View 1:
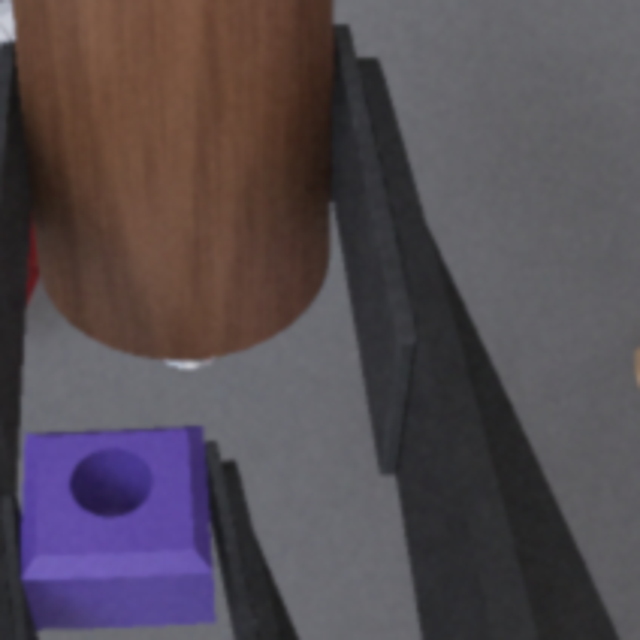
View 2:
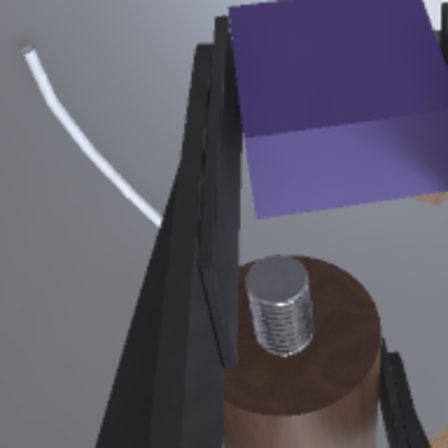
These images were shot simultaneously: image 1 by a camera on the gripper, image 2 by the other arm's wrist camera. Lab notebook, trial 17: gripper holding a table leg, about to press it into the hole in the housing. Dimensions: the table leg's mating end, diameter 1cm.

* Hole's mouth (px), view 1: [111, 482]
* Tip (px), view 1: [188, 338]
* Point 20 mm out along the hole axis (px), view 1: [98, 393]
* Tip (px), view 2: [276, 278]
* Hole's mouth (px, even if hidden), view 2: [342, 139]
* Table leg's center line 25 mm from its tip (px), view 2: [289, 361]
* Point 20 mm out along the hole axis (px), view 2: [347, 232]
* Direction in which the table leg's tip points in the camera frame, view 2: [-0.01, -0.73, -0.68]
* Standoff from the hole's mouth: 29 mm
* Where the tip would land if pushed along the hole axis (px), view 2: [258, 149]
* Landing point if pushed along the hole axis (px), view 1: [195, 476]
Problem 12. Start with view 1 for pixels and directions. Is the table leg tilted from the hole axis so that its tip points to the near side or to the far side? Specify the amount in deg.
0.5 deg to the near side
